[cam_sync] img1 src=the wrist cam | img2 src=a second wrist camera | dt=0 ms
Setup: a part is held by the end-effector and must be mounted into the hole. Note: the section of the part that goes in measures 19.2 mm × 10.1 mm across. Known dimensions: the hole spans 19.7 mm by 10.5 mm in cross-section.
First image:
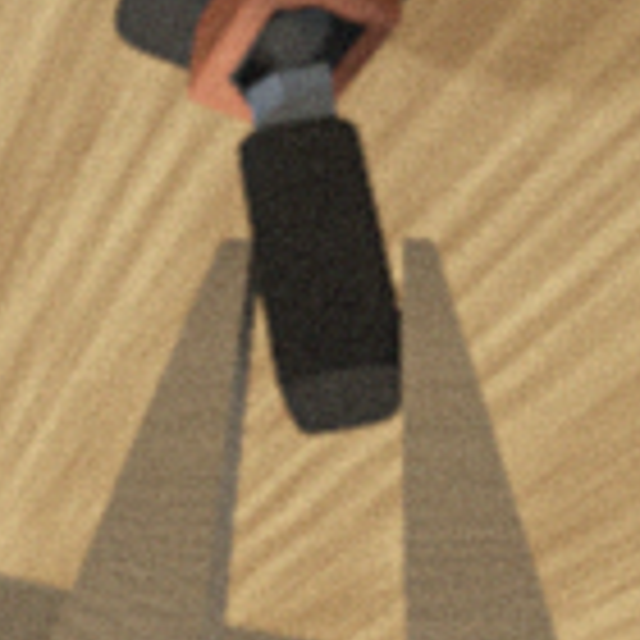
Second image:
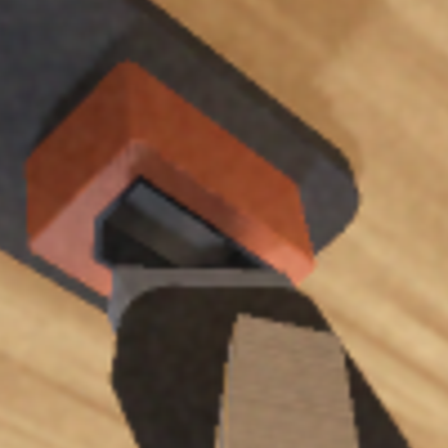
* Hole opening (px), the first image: (289, 60)
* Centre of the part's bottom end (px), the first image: (290, 115)
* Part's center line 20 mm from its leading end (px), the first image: (316, 248)
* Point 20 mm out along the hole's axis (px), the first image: (280, 173)
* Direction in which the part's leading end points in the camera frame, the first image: [-0.20, -0.88, 0.43]
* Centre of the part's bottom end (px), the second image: (194, 308)
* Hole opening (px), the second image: (176, 257)
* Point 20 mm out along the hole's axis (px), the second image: (194, 380)
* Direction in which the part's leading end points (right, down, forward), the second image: [-0.35, -0.59, 0.73]
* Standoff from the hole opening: 9 mm
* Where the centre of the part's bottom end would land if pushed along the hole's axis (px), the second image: (185, 254)
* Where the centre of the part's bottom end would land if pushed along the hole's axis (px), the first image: (295, 65)
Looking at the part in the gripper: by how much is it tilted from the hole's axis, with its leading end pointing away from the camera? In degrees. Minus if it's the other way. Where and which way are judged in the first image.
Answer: -7
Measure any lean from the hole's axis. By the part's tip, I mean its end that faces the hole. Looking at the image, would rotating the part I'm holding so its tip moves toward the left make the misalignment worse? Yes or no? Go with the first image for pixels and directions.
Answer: Yes
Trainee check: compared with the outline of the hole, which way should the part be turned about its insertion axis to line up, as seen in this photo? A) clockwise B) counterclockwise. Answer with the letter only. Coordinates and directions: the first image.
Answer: A
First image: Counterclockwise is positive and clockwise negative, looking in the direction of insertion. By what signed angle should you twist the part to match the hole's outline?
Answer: -31°
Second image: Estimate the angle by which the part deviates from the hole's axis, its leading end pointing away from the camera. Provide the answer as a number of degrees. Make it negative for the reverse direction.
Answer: 9
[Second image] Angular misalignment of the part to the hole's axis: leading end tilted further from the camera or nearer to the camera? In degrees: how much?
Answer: Further, 9°
